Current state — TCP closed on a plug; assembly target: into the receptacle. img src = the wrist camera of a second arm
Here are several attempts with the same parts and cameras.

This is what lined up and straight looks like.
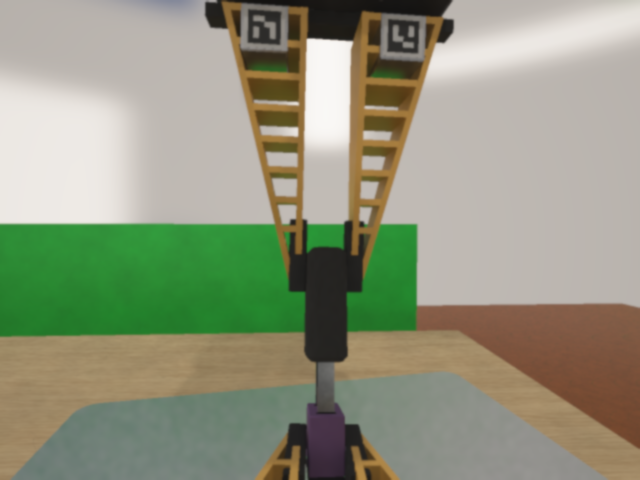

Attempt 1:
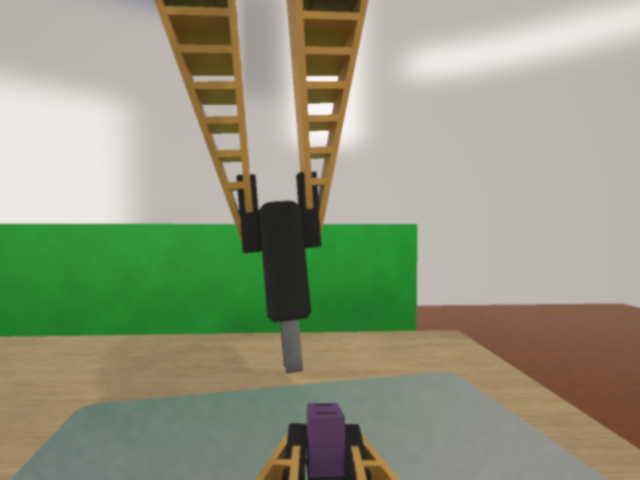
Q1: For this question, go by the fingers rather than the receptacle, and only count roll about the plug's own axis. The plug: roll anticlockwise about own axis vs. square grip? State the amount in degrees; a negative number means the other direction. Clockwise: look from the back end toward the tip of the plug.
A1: 0
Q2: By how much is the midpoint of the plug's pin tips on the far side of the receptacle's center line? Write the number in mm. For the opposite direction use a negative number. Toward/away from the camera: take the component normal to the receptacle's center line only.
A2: -8
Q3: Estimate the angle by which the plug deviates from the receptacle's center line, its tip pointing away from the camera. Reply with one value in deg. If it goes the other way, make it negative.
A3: 3
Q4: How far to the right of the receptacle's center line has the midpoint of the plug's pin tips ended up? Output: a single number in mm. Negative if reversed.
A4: -12
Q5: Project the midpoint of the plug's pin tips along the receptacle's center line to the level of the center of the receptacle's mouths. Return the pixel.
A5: (292, 414)
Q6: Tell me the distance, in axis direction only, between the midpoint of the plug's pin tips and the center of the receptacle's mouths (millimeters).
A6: 16 mm

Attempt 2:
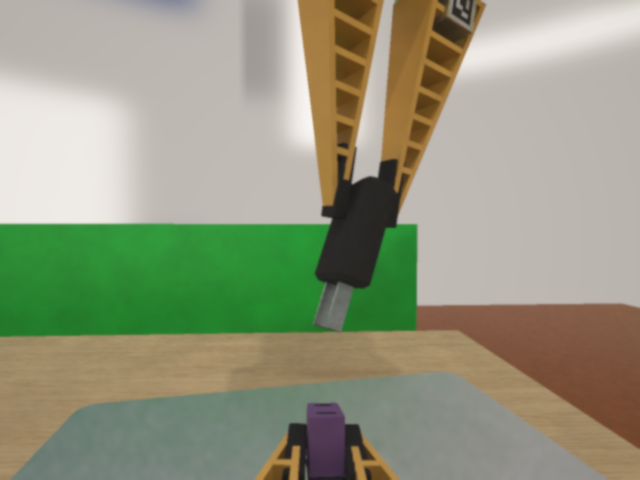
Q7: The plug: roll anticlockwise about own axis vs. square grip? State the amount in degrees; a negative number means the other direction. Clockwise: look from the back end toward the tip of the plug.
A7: -9
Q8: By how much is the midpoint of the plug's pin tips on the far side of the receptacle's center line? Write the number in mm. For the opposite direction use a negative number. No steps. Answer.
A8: -6
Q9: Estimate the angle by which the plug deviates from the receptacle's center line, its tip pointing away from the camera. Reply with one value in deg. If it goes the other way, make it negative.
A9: -2
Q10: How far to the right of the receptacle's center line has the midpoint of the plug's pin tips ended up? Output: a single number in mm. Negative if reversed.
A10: 0
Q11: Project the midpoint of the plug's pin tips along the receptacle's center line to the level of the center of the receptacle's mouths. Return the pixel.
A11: (325, 412)
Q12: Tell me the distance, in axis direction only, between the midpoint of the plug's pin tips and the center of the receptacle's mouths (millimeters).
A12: 31 mm

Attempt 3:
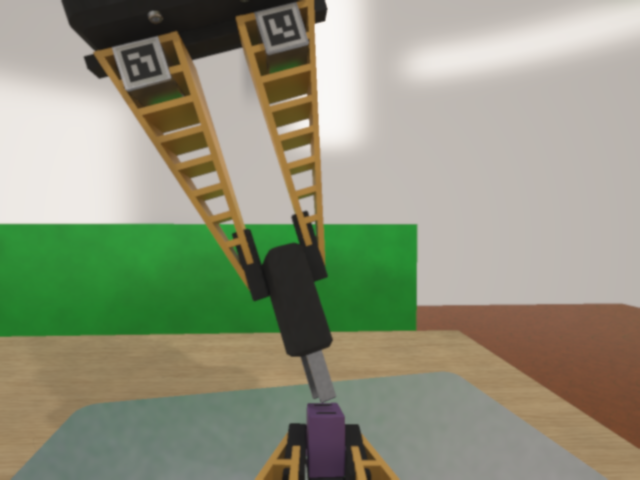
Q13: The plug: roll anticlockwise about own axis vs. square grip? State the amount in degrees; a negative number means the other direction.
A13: 14
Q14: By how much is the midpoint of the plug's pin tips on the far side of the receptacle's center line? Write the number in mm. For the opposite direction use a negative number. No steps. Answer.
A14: 2
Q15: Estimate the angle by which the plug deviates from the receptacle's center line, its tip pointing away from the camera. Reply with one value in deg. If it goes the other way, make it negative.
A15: -1
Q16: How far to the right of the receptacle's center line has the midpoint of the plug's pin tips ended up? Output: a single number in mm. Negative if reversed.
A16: 0
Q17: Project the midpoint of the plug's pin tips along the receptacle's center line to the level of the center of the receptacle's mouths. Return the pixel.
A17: (324, 407)
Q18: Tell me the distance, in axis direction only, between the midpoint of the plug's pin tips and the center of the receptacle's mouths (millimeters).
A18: 4 mm

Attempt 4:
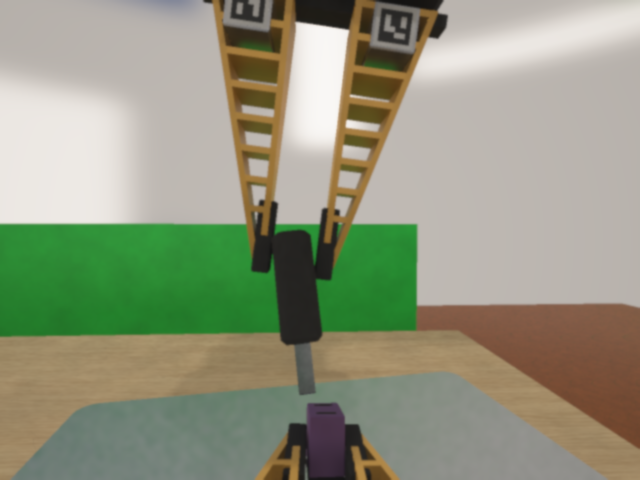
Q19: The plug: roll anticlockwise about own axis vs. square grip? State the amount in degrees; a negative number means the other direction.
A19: 0
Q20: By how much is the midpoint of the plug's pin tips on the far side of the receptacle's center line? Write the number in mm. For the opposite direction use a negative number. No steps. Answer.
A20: -2
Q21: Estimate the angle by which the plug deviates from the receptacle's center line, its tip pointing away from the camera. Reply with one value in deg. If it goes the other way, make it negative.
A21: -1
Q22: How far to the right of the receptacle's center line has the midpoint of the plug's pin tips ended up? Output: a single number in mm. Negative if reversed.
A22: -7
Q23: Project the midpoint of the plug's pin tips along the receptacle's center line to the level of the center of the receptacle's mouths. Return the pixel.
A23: (306, 409)
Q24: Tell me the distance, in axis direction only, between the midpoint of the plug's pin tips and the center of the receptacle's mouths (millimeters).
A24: 7 mm

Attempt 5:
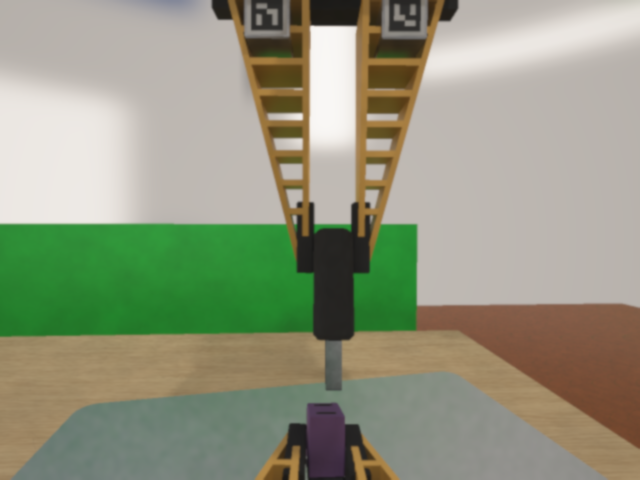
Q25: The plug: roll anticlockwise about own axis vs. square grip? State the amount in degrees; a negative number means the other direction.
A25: 0
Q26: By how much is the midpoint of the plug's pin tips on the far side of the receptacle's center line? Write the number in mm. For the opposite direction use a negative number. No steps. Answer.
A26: 0
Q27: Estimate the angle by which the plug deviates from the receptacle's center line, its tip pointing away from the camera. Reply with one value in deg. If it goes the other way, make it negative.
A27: 0
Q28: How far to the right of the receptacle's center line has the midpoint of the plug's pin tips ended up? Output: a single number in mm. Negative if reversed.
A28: 3
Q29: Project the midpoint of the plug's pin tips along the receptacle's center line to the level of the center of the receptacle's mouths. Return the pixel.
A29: (333, 408)
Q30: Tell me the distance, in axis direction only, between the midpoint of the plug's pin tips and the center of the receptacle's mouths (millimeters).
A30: 8 mm

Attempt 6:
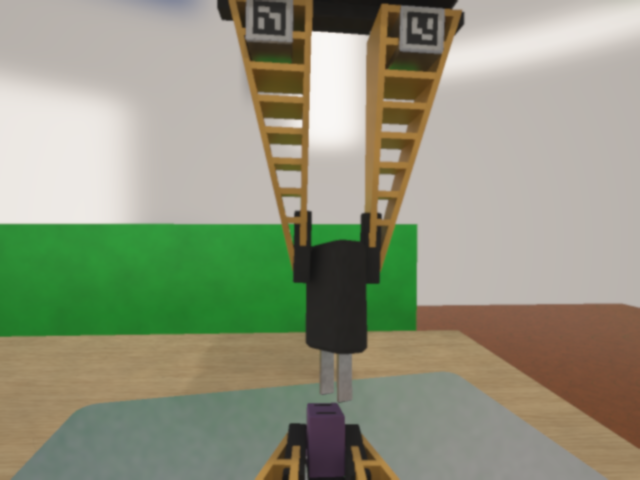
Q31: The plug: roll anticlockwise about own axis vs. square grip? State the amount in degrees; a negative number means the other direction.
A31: 27
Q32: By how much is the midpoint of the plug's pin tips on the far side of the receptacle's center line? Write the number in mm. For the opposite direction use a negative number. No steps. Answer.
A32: 3
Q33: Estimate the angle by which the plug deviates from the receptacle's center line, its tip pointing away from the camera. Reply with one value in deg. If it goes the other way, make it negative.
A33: 3
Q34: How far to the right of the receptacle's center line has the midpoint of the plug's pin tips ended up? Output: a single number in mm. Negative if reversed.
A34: 4
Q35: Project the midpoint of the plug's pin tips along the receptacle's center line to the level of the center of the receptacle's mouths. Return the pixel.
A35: (335, 407)
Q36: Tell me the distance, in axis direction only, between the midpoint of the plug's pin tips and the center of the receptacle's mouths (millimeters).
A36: 4 mm

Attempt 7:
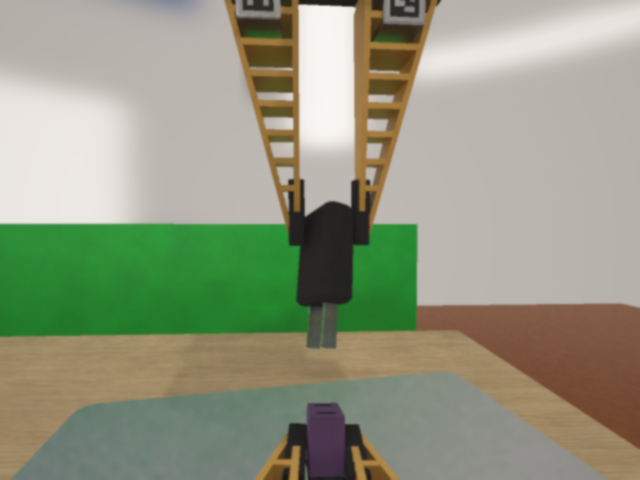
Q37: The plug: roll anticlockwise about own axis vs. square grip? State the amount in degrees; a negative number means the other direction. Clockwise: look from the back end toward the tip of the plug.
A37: 26
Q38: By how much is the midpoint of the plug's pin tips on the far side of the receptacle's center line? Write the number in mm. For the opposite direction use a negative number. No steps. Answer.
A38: 4
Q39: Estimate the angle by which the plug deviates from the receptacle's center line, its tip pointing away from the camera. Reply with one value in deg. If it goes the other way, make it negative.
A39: -6
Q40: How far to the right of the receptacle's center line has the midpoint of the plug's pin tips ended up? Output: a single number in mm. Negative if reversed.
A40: -2
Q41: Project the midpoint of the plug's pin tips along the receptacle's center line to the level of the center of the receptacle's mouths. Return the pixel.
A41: (320, 406)
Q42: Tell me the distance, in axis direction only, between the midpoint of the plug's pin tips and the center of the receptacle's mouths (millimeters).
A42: 22 mm
